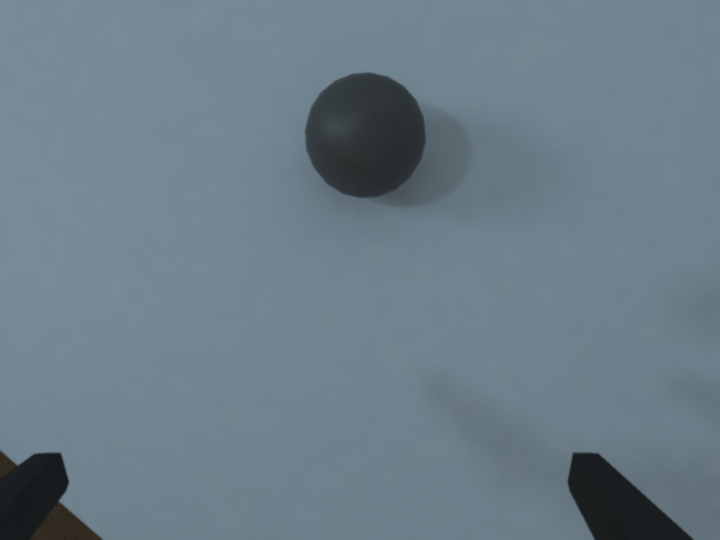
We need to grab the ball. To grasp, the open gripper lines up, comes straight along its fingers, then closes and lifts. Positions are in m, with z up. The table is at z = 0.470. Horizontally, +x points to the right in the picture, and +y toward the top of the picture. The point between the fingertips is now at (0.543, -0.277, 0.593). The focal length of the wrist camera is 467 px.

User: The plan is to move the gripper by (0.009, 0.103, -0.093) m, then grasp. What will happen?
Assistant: It's held firmly, and lifts cleanly.

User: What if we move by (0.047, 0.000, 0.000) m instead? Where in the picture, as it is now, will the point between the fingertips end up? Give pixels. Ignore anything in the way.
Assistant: (553, 468)

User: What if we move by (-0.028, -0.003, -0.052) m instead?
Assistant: (242, 422)
